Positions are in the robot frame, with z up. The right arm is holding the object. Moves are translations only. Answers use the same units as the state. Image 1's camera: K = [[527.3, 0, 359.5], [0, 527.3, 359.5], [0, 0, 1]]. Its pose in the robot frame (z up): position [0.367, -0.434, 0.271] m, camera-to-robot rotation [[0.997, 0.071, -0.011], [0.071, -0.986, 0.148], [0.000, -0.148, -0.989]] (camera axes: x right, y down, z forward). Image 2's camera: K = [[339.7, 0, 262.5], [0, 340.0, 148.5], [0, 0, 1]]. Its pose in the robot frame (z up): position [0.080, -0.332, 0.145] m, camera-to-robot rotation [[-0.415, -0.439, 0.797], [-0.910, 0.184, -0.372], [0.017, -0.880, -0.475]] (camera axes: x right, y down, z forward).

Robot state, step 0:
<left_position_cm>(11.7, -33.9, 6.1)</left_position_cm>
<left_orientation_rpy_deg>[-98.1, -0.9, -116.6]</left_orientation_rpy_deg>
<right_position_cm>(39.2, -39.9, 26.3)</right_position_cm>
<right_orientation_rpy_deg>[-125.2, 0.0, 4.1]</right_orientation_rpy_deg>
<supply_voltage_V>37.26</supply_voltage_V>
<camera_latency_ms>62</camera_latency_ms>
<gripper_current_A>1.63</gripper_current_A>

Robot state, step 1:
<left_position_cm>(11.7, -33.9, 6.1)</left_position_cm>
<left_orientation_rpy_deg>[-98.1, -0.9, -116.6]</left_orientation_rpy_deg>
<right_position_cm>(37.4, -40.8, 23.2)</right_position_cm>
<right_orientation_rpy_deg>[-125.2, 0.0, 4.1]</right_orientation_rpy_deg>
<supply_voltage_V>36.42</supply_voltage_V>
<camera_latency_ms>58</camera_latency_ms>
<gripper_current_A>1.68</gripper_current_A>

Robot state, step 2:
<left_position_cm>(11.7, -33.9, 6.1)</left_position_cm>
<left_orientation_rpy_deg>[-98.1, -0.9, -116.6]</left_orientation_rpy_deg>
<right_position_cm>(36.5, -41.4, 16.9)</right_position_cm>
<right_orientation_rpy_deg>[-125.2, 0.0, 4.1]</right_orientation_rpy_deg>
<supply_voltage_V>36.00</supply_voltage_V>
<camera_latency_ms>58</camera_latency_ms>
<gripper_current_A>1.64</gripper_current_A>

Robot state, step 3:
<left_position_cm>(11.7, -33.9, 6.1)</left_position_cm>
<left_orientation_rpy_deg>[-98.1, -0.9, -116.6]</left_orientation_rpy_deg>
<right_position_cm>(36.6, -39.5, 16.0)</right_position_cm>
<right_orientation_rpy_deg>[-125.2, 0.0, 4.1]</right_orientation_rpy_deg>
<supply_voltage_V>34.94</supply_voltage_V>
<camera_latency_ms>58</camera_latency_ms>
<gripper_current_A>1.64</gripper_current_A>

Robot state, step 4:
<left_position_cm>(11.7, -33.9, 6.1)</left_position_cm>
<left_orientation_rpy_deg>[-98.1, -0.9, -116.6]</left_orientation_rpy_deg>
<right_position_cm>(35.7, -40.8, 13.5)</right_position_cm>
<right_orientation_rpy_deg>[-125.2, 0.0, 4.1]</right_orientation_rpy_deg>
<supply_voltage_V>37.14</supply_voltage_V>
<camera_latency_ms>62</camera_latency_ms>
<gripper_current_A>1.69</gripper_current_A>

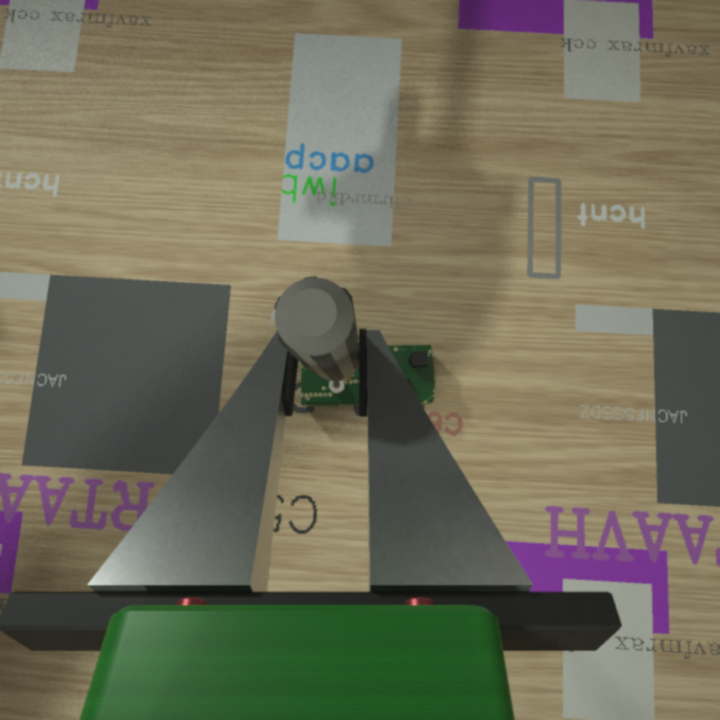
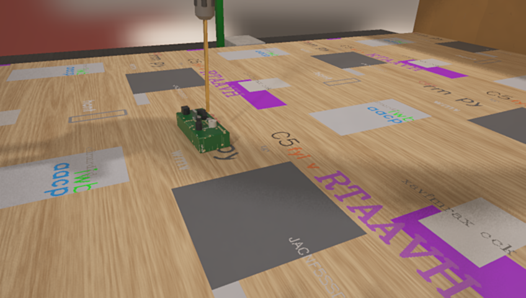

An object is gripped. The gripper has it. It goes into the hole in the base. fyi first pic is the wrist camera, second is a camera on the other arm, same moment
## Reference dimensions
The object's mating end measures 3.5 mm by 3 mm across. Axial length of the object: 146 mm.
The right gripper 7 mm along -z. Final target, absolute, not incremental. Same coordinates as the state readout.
(35.7, -40.8, 12.8)
